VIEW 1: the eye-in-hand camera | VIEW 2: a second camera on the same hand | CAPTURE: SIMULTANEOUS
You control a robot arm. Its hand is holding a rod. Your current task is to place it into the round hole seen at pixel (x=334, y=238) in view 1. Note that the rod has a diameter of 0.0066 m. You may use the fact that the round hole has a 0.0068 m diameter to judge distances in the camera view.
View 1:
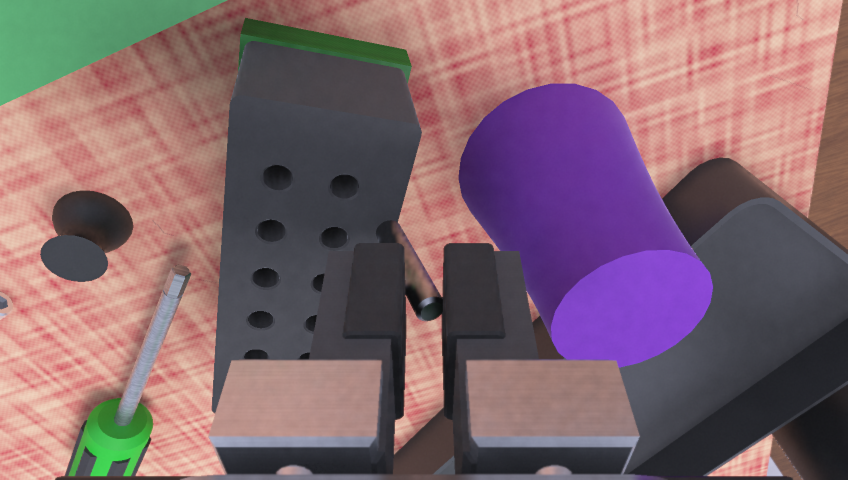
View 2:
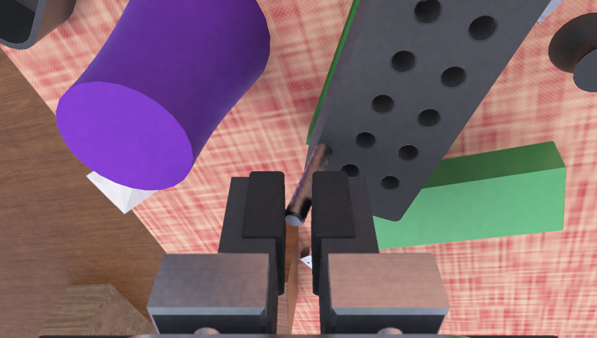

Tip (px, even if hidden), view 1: (387, 229)
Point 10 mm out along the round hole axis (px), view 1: (335, 264)
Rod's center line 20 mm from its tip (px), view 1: (413, 277)
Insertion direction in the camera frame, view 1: [-0.14, -0.61, 0.78]
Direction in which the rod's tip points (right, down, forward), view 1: [-0.33, -0.54, 0.77]
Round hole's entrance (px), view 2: (365, 140)
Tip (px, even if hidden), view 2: (324, 149)
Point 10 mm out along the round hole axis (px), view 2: (364, 160)
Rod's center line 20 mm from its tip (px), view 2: (306, 191)
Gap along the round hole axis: 2.5 mm
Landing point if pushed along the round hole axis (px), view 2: (325, 144)
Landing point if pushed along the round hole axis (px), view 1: (386, 223)
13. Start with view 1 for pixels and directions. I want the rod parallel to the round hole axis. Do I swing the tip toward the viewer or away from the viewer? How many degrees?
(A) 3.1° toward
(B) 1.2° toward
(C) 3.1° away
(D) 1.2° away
A
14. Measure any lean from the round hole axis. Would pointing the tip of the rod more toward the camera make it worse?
No
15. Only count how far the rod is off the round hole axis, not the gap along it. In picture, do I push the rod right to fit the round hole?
No
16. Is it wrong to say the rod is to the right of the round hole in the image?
No
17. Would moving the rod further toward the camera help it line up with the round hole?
No
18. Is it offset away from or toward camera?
Toward
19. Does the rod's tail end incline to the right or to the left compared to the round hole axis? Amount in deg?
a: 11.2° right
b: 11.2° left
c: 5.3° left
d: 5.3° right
a
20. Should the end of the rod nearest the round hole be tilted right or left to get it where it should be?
right
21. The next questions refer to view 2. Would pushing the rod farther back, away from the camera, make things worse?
Yes
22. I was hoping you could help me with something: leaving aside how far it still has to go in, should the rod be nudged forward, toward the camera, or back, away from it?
forward
